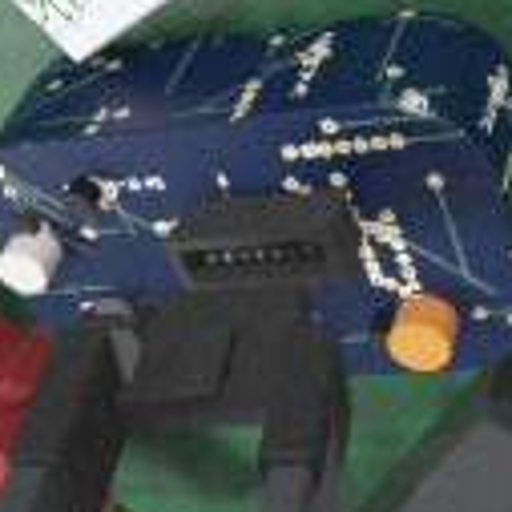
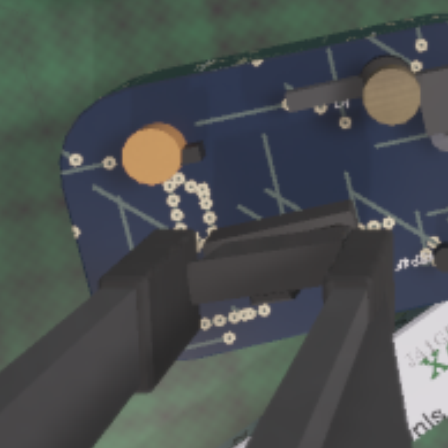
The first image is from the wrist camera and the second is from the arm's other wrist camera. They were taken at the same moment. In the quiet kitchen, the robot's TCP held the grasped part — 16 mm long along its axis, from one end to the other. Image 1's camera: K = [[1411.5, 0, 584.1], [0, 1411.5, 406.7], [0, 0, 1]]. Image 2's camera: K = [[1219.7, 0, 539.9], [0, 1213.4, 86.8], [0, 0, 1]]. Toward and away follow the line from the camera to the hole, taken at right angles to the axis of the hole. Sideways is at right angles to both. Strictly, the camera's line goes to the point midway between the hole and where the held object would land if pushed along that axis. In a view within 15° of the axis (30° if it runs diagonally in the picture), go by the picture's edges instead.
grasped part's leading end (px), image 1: [237, 298]
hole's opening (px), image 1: [255, 263]
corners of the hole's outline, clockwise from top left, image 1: [177, 251], [320, 239], [334, 274], [194, 285]
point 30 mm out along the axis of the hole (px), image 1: [166, 458]
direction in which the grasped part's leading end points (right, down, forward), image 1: [0.05, -0.78, 0.62]
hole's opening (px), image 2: [283, 254]
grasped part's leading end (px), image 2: [289, 250]
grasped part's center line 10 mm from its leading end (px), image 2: [276, 263]
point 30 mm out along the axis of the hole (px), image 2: [261, 326]
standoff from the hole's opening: 4.3 mm
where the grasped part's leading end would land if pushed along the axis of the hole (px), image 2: [291, 241]
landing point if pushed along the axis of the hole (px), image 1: [248, 273]

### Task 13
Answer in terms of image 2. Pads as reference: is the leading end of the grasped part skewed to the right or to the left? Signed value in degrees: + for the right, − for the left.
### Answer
-3

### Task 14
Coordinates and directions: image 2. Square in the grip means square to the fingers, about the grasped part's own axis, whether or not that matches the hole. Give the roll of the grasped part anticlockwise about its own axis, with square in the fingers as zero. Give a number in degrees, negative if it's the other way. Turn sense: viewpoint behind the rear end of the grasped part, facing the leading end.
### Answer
8

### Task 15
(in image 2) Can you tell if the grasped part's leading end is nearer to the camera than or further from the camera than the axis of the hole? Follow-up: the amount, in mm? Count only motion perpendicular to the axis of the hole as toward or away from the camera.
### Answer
2.0 mm nearer

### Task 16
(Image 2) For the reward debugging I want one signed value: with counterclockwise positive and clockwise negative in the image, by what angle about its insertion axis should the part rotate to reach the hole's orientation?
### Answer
4°

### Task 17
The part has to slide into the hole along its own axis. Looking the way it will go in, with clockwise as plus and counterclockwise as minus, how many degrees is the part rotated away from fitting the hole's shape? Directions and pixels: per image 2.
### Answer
+4°

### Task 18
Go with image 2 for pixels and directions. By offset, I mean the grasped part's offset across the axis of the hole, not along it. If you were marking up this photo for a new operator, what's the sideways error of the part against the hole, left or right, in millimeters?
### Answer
Right, 0.6 mm

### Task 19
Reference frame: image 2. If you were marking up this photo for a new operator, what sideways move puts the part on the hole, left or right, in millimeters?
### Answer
Left, 0.6 mm

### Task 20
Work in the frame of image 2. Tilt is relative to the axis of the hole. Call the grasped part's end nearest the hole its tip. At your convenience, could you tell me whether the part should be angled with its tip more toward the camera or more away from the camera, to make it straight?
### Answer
Toward

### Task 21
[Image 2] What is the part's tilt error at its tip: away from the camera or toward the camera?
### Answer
The tip is off by 4° away from the camera.

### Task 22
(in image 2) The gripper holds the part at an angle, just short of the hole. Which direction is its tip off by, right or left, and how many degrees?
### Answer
Right, 6 degrees

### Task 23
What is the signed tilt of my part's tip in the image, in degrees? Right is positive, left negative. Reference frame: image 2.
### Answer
6°

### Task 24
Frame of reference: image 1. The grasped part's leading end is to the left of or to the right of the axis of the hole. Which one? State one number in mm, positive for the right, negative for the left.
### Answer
-0.2
